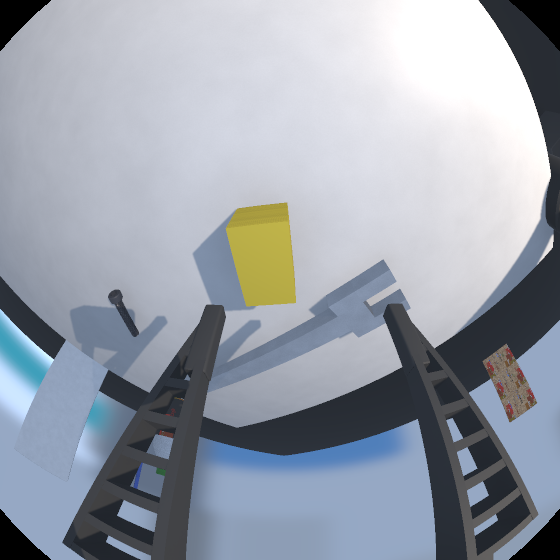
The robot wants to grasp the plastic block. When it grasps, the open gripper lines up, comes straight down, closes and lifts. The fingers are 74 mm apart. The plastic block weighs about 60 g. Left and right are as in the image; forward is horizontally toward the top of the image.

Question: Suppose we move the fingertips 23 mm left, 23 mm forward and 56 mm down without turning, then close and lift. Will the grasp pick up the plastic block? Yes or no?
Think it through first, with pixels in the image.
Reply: Open fingertips: (203, 218) and (324, 216)
Their height above the table: 18 mm
Way in: clear.
The fingers overlap it by 16 mm from their tips.
Width at the pads: 33 mm
Once gripped, the pads press on it head-on.
Weight: about 60 g
Center of mass: (266, 254), 28 mm horizontally from the middle of where it's gripped
The pads can hold that.
Answer: Yes

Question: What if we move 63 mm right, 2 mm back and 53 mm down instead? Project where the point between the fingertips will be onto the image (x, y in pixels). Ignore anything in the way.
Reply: (390, 257)

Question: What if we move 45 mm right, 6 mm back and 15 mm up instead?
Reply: (403, 342)

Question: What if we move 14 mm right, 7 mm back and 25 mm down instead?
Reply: (328, 288)
